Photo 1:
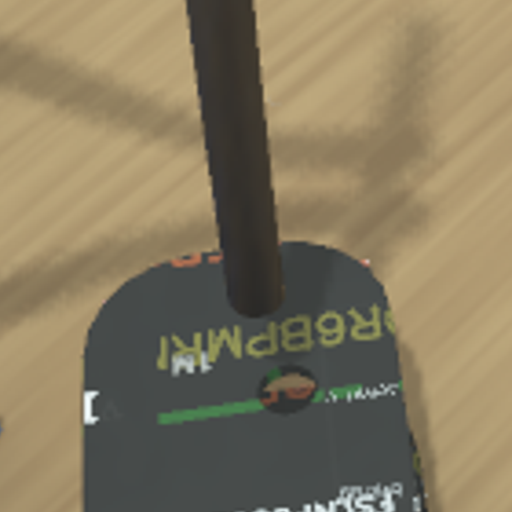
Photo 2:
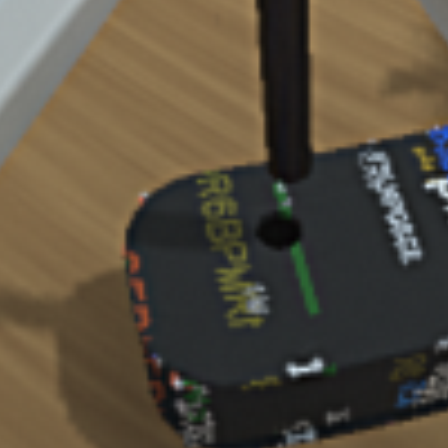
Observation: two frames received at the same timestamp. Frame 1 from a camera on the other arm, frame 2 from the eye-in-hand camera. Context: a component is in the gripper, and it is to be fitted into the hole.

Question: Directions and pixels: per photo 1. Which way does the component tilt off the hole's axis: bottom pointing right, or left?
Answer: Left

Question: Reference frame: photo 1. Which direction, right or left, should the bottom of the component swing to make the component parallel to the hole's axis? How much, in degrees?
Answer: 5° right

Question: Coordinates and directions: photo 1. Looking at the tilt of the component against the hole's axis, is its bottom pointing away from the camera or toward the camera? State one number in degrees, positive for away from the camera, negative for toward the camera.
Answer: 0

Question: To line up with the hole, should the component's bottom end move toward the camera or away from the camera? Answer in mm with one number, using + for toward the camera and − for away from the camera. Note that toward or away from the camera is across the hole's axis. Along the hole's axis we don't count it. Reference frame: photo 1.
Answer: -1.1

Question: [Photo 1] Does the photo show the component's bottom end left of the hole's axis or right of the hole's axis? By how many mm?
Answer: 0.5 mm left
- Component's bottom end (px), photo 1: x=256, y=295
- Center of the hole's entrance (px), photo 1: x=287, y=389
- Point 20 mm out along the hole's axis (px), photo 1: x=256, y=277
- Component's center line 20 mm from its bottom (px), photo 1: x=238, y=159
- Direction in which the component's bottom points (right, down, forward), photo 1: [-0.04, 0.67, 0.74]
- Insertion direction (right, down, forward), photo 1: [0.04, 0.65, 0.76]
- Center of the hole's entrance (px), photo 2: x=279, y=230
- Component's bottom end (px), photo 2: x=289, y=166
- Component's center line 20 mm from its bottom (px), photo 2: x=285, y=70
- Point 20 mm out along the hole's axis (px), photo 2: x=280, y=159
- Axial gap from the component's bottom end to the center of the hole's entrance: 18.5 mm
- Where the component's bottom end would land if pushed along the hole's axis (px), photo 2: x=288, y=230
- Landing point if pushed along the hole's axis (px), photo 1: x=285, y=398
